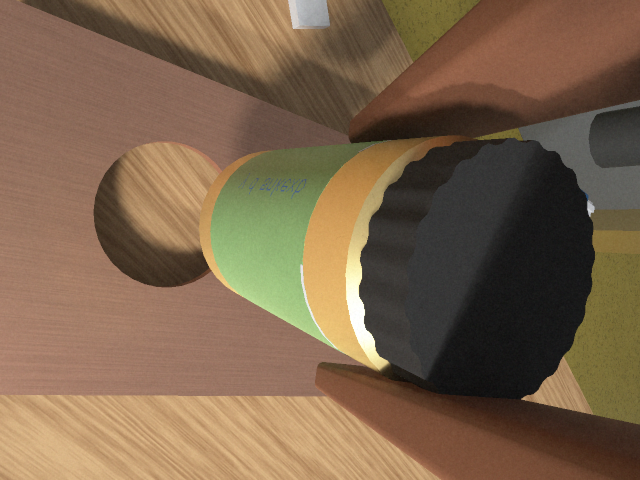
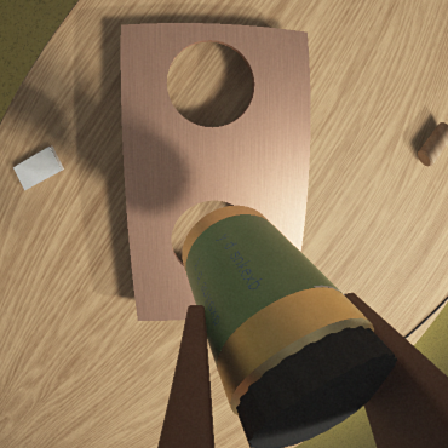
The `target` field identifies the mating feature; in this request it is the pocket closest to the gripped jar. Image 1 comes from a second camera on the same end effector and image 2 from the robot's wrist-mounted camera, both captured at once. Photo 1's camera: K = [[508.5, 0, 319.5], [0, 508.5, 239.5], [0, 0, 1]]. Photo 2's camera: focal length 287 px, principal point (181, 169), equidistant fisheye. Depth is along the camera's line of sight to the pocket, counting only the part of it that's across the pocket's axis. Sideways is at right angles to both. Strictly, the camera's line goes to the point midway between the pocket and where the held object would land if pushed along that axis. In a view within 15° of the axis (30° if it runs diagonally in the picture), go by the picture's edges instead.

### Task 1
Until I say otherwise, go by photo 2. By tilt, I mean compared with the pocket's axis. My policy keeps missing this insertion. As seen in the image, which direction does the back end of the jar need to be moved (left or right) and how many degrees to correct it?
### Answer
Left, 3 degrees
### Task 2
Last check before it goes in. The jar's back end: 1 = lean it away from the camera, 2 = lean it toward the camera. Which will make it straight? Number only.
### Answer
2
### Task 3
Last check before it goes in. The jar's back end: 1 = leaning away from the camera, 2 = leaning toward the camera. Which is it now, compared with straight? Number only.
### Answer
1
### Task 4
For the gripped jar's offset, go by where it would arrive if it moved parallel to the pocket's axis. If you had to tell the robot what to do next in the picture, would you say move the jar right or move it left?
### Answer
I'd say move it left.
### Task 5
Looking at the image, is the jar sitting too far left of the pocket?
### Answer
No
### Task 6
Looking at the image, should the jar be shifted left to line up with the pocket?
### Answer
Yes
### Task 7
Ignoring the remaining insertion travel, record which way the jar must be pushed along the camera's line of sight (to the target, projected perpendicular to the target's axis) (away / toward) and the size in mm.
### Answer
Away, 15 mm
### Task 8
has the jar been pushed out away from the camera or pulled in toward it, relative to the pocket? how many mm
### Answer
pulled in toward the camera, 15 mm
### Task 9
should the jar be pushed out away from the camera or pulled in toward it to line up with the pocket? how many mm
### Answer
pushed out away from the camera, 15 mm
